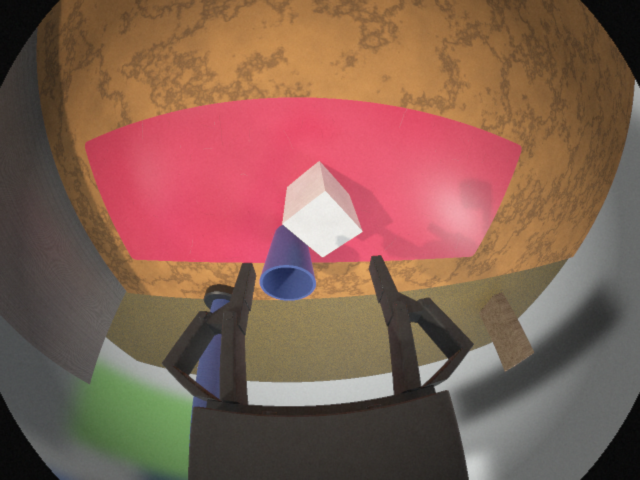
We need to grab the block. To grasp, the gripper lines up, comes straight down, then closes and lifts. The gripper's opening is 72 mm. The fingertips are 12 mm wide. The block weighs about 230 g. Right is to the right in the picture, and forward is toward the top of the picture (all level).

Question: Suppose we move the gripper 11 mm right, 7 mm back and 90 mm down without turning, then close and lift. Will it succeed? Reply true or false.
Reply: false

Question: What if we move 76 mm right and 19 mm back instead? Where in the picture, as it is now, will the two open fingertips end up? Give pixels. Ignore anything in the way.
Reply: (370, 282) and (454, 271)

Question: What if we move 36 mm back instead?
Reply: (265, 302) and (361, 296)

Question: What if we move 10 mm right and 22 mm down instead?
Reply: (273, 245) and (376, 239)

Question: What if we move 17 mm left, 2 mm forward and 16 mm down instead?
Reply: (234, 249) and (340, 244)

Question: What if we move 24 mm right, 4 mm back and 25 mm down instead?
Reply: (294, 246) and (392, 240)

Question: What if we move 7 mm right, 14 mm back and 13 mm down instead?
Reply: (270, 268) and (371, 262)

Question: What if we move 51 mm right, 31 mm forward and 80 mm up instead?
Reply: (372, 387) and (528, 333)

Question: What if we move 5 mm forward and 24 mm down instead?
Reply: (258, 238) and (362, 233)
